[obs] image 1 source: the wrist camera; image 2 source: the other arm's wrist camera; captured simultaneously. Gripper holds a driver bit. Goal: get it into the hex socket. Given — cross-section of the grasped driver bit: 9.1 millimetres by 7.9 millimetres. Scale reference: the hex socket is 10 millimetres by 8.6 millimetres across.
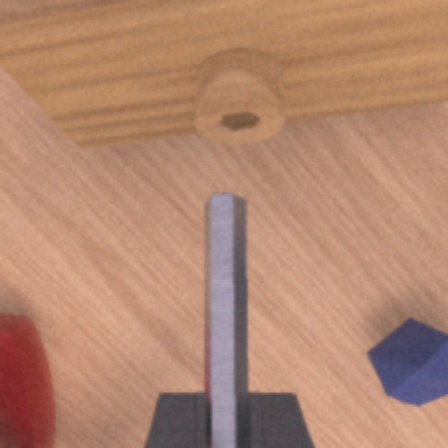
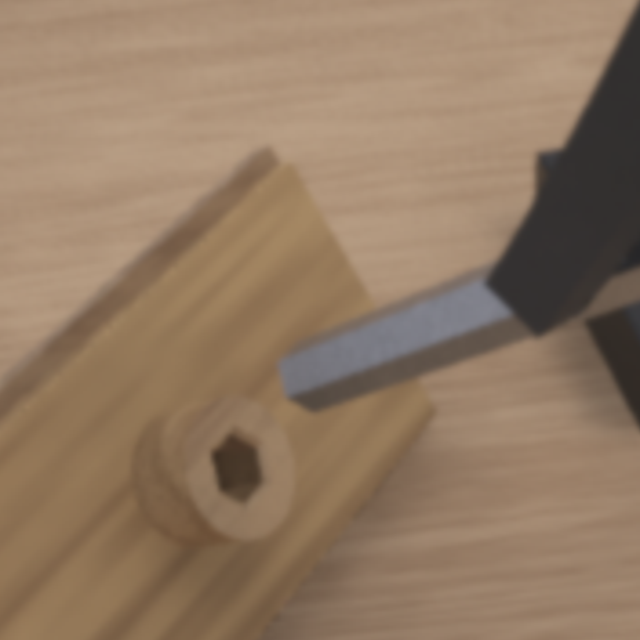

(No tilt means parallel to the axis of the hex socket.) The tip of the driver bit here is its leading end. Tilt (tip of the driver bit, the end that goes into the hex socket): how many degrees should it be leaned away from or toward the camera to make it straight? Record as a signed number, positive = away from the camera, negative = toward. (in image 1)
-4°
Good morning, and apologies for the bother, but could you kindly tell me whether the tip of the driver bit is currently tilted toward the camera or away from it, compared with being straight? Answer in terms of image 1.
Away
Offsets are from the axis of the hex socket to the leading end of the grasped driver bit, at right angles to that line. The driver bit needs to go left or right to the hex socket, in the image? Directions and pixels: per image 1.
Right
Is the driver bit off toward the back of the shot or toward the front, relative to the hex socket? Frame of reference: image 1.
Toward the front
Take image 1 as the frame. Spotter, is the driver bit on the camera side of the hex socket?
Yes
